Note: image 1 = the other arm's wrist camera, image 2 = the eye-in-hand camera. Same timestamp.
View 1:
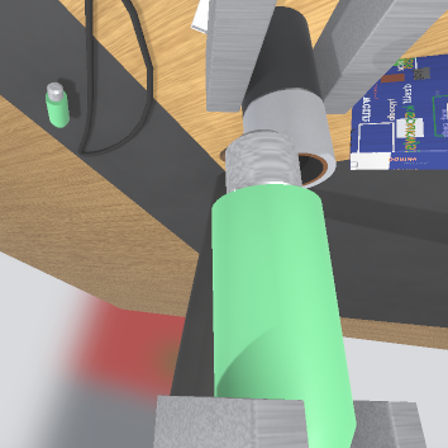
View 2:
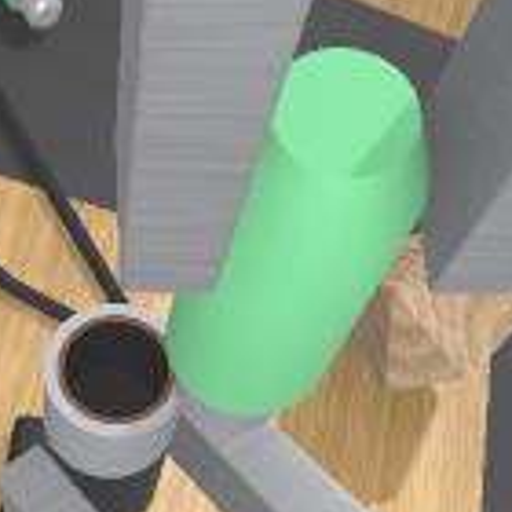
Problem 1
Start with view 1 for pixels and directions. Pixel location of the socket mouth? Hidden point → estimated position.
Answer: [290, 172]

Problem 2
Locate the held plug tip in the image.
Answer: [259, 144]

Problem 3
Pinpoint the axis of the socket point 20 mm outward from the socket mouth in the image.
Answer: [303, 260]

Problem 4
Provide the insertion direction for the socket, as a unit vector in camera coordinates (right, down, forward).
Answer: [0.00, -0.90, 0.43]

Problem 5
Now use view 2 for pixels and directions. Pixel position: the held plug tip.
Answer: [225, 391]

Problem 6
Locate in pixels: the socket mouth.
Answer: [116, 369]

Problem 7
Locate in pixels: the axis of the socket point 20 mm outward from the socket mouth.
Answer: [127, 290]

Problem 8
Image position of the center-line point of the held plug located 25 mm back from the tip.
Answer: [268, 291]

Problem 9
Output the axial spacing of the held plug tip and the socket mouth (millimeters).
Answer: 0.3

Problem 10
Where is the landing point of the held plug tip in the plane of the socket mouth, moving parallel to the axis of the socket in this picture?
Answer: [225, 392]

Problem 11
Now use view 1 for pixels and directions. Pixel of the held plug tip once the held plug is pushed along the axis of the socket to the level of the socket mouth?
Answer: [259, 143]

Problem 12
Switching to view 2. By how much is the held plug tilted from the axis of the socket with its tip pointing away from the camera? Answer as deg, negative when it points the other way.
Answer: -1

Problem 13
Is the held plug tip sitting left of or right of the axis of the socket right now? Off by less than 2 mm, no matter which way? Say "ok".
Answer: Right

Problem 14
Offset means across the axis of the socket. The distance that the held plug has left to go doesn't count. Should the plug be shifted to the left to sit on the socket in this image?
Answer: Yes
